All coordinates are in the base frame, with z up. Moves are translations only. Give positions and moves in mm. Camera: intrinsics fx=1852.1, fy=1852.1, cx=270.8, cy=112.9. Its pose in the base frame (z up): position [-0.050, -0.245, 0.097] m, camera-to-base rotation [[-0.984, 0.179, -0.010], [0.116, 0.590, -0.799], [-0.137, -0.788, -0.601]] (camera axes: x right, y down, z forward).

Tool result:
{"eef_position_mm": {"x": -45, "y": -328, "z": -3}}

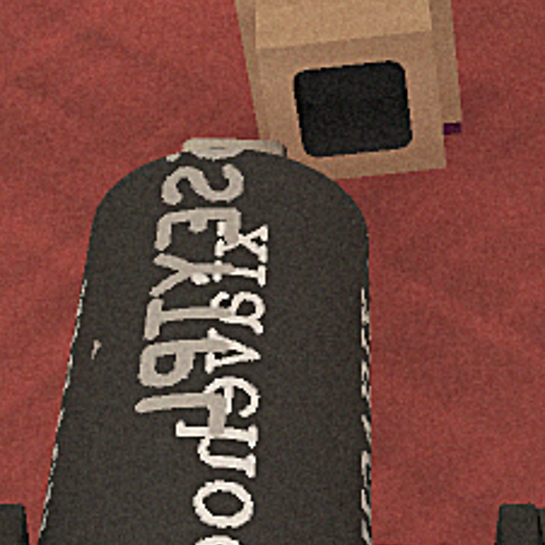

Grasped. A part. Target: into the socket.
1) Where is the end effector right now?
{"x": -45, "y": -328, "z": -3}
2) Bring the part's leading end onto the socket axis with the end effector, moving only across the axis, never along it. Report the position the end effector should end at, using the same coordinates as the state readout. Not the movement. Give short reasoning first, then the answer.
Now at {"x": -45, "y": -328, "z": -3}
Move by {"x": -10, "y": 1, "z": 1}
x: -45 - 10 = -55
y: -328 + 1 = -327
z: -3 + 1 = -2
Answer: {"x": -55, "y": -327, "z": -2}
